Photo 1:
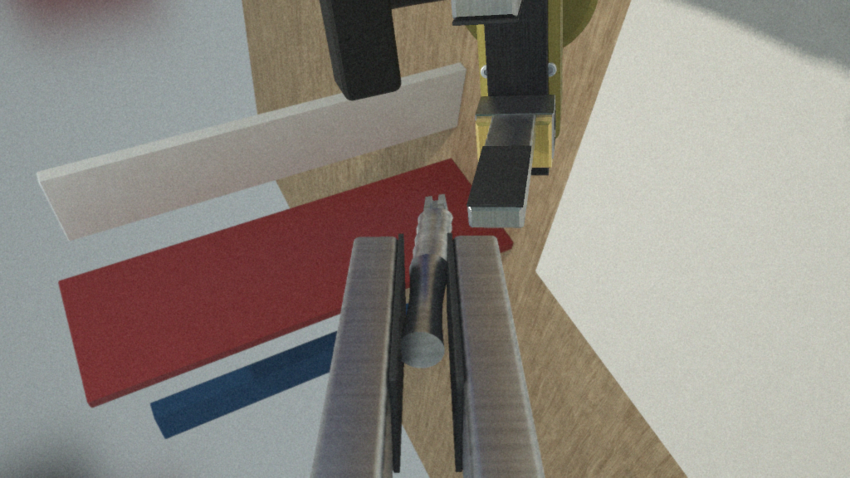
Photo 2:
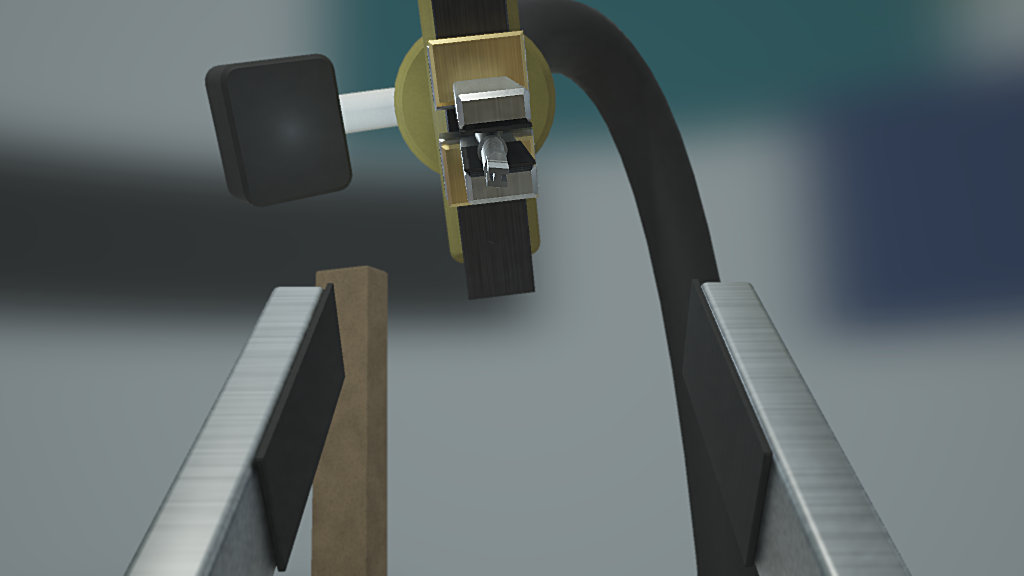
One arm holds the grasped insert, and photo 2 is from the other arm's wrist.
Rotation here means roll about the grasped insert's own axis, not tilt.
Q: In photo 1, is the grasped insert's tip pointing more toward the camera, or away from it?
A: away

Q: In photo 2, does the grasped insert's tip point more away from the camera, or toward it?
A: toward

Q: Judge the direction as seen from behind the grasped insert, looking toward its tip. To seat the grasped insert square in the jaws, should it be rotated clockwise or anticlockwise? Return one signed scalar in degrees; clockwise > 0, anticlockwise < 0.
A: 11

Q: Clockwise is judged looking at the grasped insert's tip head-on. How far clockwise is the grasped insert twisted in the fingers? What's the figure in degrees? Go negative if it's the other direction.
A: 11
